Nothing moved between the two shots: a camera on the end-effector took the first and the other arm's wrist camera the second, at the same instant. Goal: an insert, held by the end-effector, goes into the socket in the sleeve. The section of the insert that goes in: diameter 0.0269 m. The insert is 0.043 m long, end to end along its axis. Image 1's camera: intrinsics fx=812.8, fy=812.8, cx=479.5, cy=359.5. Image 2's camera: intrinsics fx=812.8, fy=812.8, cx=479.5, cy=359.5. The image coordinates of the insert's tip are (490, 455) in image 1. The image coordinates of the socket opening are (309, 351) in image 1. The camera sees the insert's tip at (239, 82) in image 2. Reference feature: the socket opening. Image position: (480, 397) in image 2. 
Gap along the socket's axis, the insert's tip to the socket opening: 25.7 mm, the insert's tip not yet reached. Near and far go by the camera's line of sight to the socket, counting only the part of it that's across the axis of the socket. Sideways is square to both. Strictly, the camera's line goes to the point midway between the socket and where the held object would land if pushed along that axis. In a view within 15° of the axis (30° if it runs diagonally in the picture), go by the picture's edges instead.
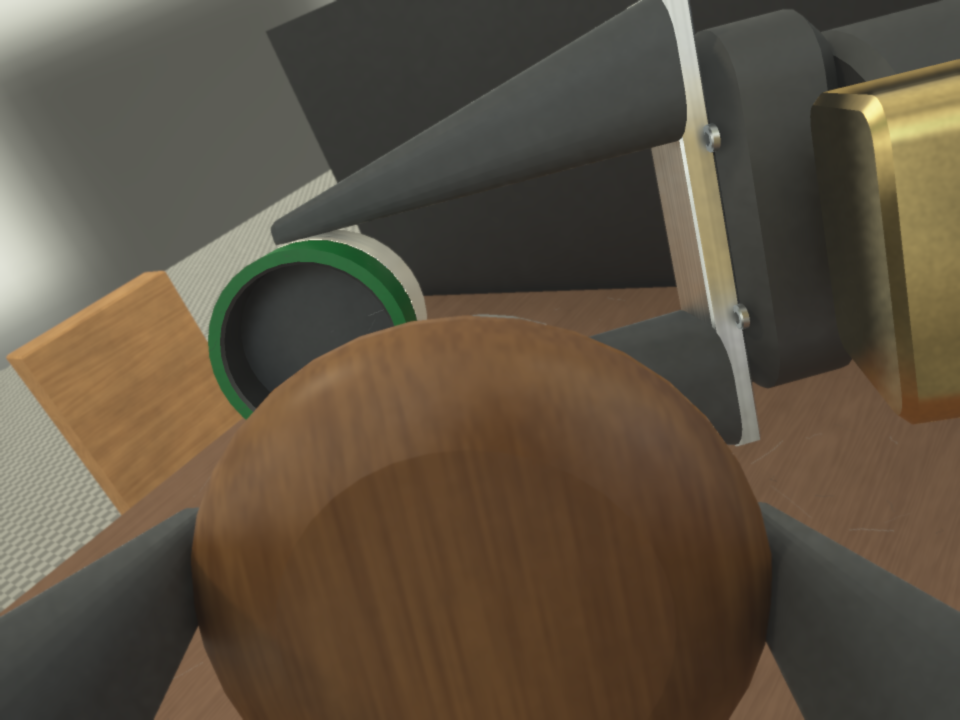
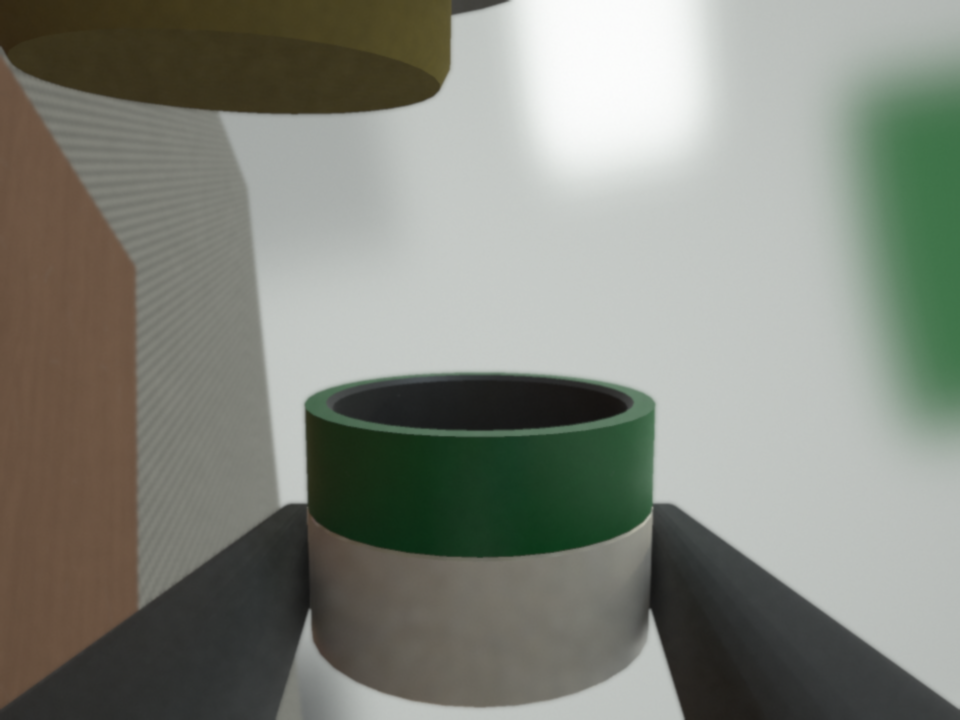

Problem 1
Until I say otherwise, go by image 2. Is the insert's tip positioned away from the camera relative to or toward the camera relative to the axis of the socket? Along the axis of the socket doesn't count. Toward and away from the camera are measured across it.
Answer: Toward
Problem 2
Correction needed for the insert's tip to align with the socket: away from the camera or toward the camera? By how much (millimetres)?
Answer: 27.5 mm away
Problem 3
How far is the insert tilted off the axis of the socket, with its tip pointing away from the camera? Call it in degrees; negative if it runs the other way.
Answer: 0
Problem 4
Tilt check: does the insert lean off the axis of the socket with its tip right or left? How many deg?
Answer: 1 degree left
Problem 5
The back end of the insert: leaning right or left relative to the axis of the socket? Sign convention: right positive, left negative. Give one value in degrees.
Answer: 1
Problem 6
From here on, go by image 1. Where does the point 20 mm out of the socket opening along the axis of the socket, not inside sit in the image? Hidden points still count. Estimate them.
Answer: (276, 389)
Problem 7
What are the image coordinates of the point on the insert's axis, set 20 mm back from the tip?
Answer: (484, 520)
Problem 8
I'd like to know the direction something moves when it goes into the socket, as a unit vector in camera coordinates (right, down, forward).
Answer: [0.05, -0.29, 0.96]
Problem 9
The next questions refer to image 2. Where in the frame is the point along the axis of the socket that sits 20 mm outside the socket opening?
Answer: (480, 201)
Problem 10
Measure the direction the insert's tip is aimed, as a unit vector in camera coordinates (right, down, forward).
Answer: [-0.02, 0.99, 0.14]
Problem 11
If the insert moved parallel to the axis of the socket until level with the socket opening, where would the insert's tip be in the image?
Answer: (254, 475)
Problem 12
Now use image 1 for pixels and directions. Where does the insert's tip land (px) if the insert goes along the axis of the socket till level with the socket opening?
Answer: (495, 396)
